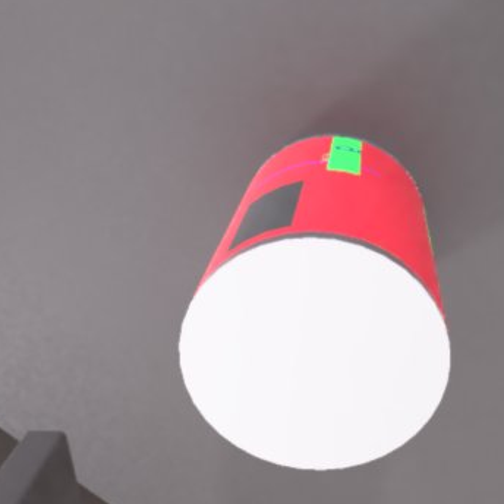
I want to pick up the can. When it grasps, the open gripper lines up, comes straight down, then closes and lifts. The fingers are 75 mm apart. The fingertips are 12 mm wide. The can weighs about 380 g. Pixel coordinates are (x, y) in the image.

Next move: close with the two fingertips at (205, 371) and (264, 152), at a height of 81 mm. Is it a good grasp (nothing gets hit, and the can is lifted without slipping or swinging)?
No.
